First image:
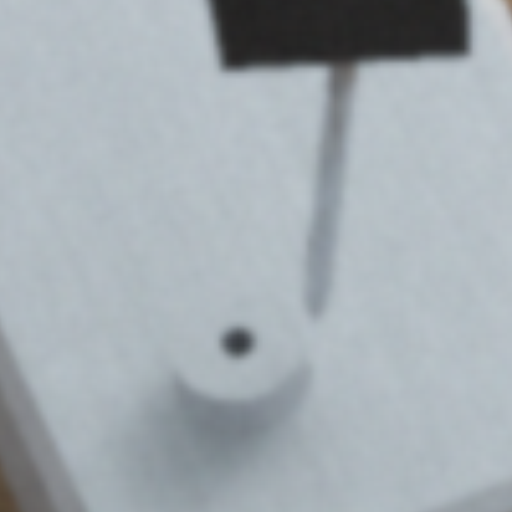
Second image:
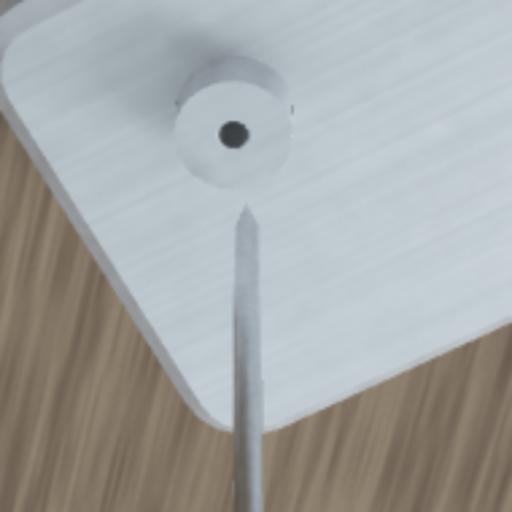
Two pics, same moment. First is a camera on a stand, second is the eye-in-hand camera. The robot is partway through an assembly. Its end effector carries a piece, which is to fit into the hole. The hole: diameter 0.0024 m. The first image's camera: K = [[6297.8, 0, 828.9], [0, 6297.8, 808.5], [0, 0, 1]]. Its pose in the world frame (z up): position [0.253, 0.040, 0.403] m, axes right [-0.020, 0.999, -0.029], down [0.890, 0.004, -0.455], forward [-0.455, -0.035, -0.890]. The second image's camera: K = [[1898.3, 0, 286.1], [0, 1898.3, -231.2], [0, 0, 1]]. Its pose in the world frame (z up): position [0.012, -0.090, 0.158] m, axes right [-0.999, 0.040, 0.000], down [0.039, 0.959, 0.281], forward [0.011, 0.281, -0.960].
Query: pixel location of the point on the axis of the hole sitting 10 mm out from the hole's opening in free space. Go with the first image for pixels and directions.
(220, 267)
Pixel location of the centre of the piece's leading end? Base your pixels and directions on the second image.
(247, 205)
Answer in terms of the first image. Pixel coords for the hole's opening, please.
(237, 341)
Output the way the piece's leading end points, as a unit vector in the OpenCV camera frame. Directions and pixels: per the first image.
[-0.13, 0.46, 0.88]
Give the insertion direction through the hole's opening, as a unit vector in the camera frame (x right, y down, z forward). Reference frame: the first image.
[0.03, 0.46, 0.89]
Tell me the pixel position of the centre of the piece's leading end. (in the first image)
(313, 321)
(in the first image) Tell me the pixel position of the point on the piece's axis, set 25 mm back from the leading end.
(336, 126)
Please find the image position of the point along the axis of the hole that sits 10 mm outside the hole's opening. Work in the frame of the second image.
(229, 197)
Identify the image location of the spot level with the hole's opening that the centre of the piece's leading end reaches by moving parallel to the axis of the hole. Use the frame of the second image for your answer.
(247, 197)
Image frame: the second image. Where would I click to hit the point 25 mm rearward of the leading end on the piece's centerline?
(247, 436)
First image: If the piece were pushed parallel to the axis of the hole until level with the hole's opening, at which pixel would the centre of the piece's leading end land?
(315, 331)
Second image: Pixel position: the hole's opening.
(233, 135)
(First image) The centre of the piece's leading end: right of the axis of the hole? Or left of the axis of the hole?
right
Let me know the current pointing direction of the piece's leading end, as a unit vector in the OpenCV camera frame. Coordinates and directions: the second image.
[-0.02, -0.43, 0.90]
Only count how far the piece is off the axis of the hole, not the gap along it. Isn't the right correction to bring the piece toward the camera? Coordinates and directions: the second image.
Yes
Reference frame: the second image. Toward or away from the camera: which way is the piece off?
Away from the camera
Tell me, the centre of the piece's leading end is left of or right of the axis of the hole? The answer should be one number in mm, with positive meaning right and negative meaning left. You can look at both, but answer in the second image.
+1
